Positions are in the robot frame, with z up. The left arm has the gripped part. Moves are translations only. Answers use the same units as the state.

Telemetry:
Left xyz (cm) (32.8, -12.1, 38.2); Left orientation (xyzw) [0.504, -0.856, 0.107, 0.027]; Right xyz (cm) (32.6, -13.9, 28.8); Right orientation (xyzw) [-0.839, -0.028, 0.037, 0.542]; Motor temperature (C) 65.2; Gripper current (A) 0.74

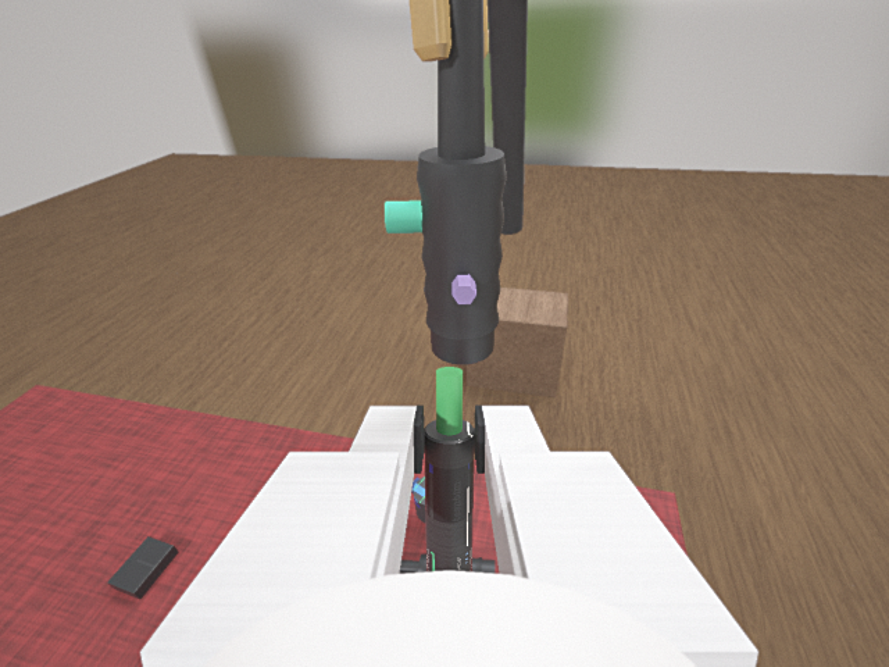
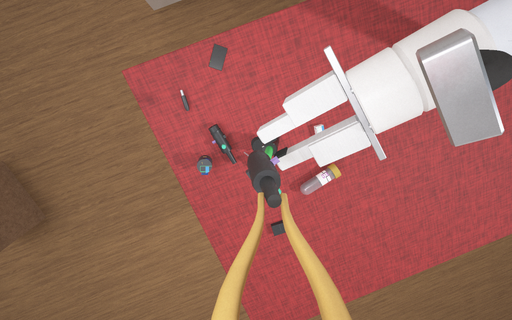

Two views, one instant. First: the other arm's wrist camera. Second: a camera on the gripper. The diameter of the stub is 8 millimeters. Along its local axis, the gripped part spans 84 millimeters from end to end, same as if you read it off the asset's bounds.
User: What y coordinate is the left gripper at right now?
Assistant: -12.1
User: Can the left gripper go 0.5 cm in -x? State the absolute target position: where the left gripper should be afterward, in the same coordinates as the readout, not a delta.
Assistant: (32.3, -12.1, 38.2)
